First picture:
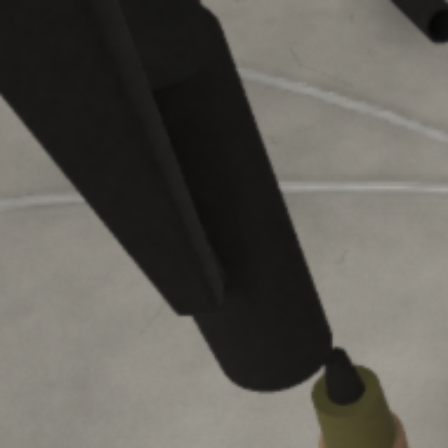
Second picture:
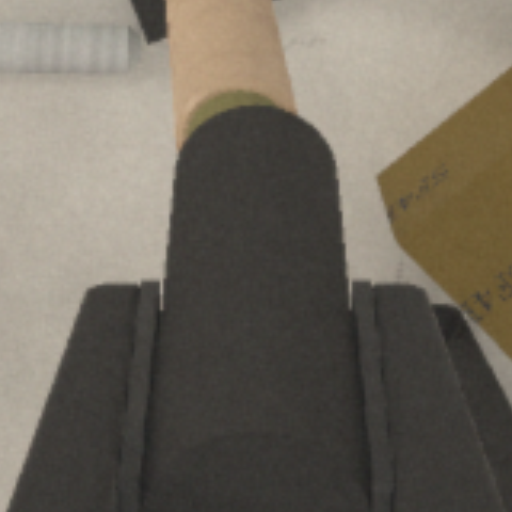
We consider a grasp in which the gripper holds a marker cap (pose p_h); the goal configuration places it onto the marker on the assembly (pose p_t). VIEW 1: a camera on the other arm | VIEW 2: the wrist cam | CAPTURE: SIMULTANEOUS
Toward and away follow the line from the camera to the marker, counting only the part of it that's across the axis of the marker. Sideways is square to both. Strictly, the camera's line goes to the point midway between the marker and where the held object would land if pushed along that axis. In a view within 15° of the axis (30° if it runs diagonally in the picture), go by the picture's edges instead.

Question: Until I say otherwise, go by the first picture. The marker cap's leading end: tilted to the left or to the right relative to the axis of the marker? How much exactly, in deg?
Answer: 1° right
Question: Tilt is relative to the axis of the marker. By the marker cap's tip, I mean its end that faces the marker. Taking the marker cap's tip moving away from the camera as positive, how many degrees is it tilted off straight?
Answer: 4°
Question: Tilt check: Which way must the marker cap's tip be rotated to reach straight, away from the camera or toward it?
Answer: The tip must be rotated 4° toward the camera.
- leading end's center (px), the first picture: (277, 348)
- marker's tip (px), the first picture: (334, 356)
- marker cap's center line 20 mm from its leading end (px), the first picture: (227, 239)
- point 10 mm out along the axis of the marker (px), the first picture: (317, 303)
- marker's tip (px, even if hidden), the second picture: (252, 232)
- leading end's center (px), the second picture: (255, 177)
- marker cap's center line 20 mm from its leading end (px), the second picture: (255, 306)
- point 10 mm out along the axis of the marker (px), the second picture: (261, 294)
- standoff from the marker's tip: 2.5 mm
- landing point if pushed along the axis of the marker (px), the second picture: (253, 164)
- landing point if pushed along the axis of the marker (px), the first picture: (282, 360)
